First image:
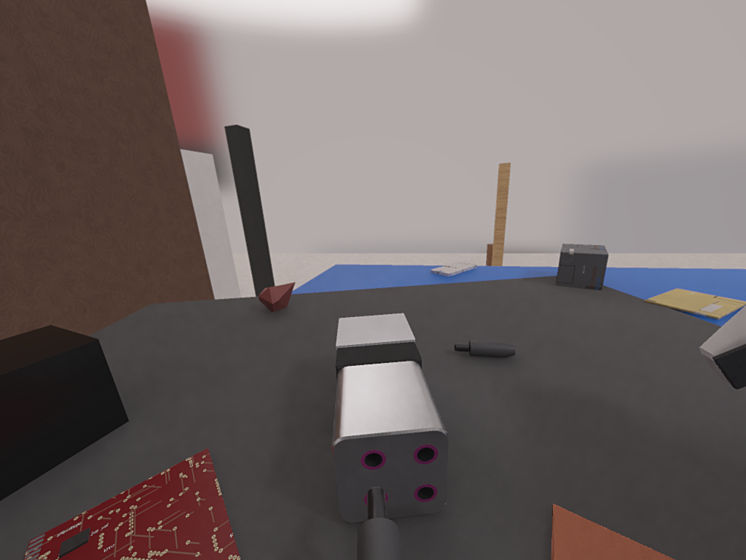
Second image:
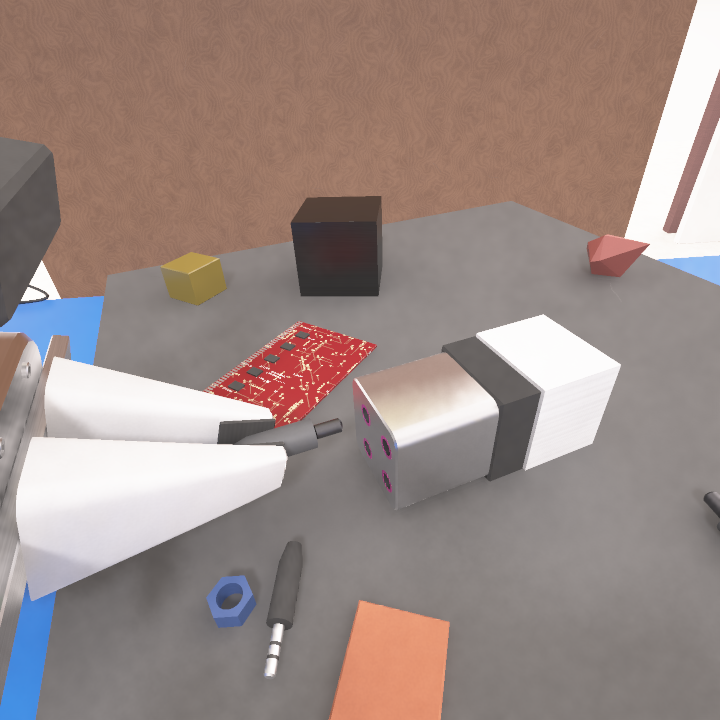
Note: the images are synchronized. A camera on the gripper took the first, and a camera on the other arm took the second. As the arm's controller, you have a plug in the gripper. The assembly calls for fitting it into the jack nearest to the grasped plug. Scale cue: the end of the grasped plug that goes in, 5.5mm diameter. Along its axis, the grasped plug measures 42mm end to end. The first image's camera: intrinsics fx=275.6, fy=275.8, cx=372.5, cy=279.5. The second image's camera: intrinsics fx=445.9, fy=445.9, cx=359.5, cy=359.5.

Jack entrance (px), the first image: (373, 459)
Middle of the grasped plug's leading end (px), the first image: (375, 491)
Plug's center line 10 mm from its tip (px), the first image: (377, 528)
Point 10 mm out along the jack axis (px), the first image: (375, 489)
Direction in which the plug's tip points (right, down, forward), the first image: [-0.04, -0.29, 0.96]
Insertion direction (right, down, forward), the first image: [-0.07, -0.28, 0.96]
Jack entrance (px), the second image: (366, 415)
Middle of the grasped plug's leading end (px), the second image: (341, 424)
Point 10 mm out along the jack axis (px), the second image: (341, 422)
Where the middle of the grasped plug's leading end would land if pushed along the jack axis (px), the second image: (366, 416)
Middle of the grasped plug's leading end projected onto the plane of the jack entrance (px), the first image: (373, 461)

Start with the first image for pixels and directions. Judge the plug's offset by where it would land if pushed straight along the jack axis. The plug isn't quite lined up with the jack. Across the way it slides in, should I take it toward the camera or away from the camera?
toward

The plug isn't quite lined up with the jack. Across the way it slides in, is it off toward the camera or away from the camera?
away
